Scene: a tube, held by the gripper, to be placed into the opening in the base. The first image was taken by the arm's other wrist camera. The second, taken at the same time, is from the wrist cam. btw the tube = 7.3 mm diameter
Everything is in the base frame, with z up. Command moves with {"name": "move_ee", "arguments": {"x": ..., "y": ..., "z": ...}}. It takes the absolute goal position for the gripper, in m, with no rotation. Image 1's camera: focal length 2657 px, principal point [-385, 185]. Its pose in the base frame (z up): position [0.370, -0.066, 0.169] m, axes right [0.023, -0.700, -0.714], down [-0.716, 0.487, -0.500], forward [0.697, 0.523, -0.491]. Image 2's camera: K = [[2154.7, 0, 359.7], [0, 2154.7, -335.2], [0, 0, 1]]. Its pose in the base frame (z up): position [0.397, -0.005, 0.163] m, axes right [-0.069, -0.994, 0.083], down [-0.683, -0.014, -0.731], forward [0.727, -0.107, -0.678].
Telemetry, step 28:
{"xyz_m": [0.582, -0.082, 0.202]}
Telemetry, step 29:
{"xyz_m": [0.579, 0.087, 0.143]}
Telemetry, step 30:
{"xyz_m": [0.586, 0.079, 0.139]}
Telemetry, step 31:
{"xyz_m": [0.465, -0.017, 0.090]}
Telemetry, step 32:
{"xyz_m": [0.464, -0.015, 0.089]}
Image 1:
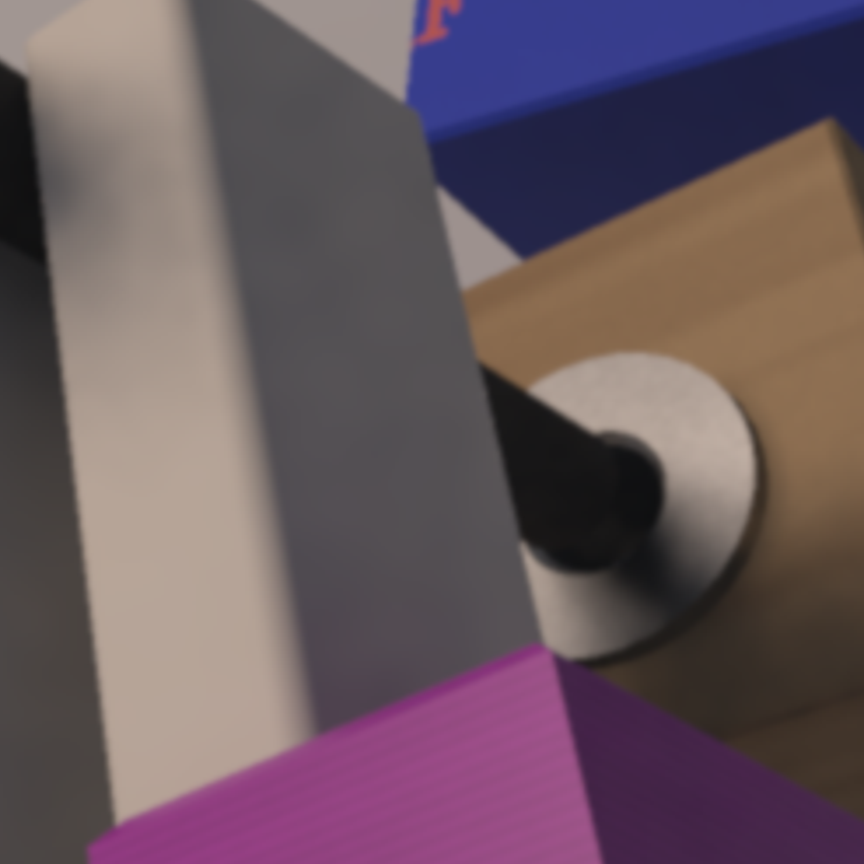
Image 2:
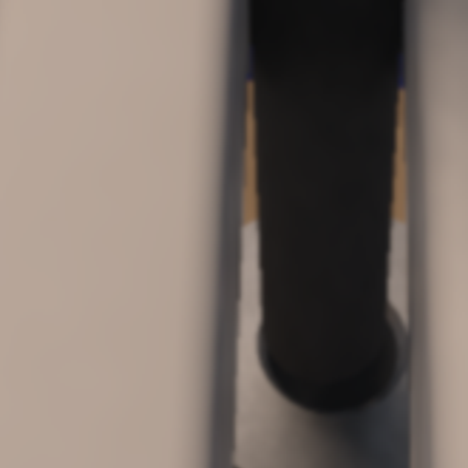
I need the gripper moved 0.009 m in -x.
{"name": "move_ee", "arguments": {"x": 0.455, "y": -0.015, "z": 0.089}}
